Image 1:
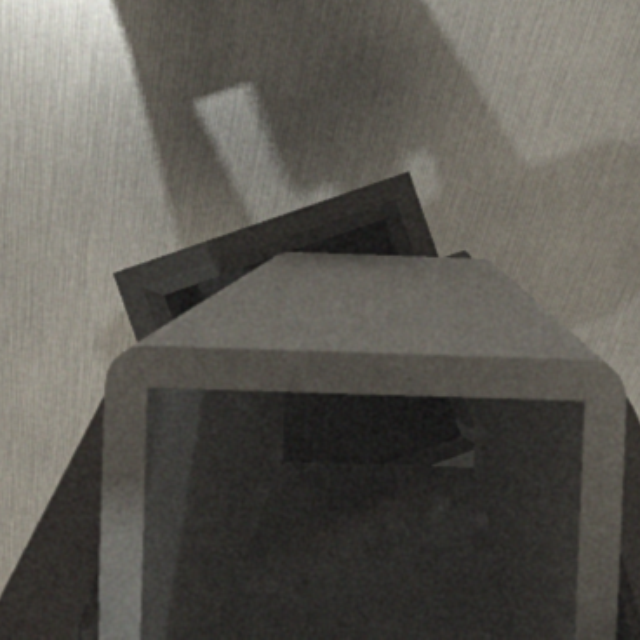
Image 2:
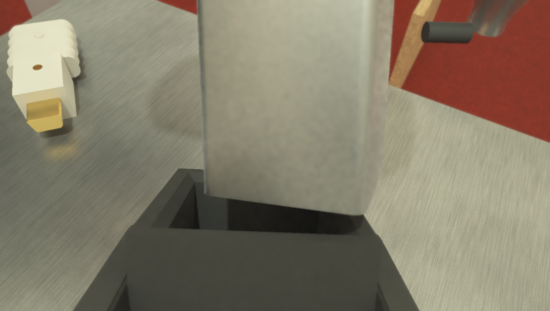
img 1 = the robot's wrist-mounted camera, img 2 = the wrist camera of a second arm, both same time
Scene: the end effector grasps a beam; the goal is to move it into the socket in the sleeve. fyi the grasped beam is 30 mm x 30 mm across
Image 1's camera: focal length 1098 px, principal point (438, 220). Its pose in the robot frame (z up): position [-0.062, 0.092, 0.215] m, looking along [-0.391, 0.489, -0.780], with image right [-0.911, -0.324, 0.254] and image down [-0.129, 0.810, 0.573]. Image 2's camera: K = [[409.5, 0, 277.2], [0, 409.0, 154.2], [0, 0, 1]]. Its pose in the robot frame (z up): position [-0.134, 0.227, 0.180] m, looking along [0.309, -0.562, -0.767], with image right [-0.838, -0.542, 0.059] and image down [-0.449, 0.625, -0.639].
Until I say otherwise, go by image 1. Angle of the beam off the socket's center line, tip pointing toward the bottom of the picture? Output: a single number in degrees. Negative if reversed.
-2
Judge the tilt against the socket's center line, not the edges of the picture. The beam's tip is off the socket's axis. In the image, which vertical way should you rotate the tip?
Down
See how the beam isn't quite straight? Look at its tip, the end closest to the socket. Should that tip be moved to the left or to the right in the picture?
Left
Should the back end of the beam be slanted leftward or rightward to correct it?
It should be slanted rightward.
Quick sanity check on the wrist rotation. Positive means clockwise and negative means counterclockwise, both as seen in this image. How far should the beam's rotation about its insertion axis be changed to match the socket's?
-21°
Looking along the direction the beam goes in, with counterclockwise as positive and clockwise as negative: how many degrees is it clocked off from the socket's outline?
-21°
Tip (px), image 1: (381, 369)
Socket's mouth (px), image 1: (313, 367)
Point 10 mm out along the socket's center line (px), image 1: (310, 378)
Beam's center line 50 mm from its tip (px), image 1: (372, 469)
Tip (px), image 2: (301, 179)
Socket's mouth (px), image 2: (257, 197)
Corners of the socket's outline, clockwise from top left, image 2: (194, 174), (321, 179), (346, 230), (164, 223)
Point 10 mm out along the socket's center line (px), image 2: (259, 152)
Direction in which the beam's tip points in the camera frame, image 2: [-0.01, 0.97, 0.25]
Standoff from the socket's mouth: 5.1 mm
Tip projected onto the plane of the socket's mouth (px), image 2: (299, 203)
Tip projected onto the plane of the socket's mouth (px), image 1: (380, 364)
